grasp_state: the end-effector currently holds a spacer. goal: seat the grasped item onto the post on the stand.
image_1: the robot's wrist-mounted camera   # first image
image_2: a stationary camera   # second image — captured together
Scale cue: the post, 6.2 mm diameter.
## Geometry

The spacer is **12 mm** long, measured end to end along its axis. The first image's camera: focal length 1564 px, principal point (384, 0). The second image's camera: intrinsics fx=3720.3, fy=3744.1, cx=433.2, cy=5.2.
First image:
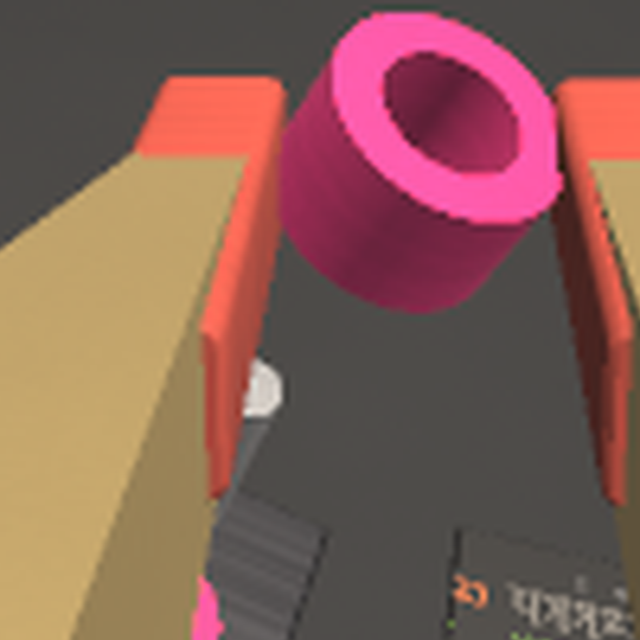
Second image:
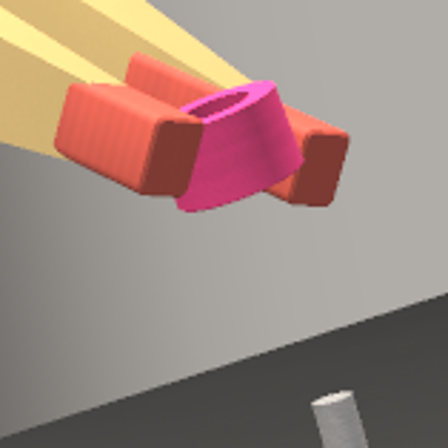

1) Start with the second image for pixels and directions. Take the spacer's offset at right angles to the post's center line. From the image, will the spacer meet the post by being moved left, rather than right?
No
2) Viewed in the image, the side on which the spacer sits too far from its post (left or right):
Left
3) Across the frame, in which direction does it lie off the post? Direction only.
left
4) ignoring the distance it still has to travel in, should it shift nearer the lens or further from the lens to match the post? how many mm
nearer the lens, 1.2 mm
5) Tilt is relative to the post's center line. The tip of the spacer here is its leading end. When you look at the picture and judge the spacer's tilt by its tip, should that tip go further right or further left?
The tip should go further left.
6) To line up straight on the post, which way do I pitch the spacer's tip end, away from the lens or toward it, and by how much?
Toward the lens, 5°
